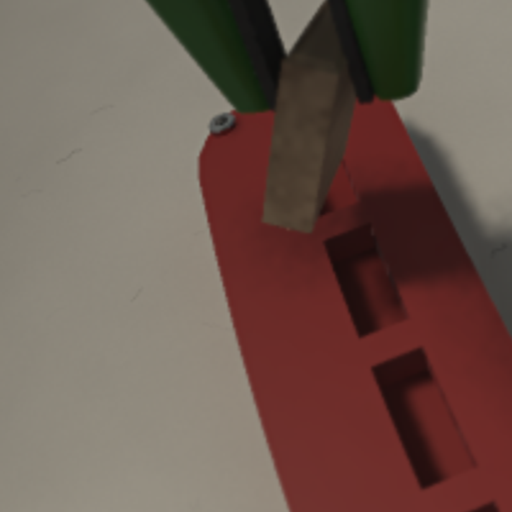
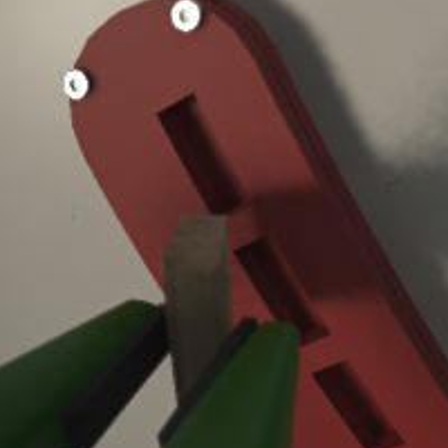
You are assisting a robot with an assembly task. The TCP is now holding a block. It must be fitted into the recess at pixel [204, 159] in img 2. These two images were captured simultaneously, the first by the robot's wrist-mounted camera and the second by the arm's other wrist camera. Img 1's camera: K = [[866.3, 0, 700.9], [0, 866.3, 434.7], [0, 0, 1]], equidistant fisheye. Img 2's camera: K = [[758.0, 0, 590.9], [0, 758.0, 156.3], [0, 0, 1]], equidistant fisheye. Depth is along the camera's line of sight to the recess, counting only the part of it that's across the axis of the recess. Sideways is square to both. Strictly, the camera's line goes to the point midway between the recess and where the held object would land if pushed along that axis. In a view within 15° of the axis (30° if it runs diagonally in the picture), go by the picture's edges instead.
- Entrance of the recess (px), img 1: [323, 170]
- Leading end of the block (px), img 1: [305, 190]
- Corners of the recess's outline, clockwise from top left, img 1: [288, 142], [331, 126], [360, 201], [314, 218]
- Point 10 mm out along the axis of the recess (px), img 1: [309, 117]
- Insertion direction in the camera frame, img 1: [-0.13, 0.48, 0.87]
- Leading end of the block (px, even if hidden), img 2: [208, 277]
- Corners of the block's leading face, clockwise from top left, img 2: [188, 220], [221, 220], [228, 330], [196, 331]
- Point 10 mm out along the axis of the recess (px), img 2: [176, 182]
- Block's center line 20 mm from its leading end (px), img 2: [198, 330]
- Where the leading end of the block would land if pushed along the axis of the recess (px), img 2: [229, 248]
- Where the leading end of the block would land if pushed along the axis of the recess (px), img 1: [320, 238]
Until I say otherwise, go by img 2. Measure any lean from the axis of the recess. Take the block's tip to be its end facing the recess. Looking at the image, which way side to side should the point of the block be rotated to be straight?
Right
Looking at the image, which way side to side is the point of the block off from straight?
Left
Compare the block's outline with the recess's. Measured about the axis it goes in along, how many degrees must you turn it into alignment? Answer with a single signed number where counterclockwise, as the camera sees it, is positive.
+29 degrees
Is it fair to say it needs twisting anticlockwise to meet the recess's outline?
Yes
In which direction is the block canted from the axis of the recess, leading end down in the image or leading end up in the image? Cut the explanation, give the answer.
Down
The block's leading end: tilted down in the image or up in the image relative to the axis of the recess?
Down
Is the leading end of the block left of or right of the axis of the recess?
Right
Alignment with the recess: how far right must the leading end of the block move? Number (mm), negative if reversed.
-1.8
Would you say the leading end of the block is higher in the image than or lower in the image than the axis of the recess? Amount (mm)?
Lower, 13.3 mm
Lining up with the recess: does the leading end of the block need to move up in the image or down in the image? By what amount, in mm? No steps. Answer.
Up, 13.3 mm
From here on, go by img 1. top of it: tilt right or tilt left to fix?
left
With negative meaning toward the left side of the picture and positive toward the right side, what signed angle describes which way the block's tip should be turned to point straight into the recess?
+20°
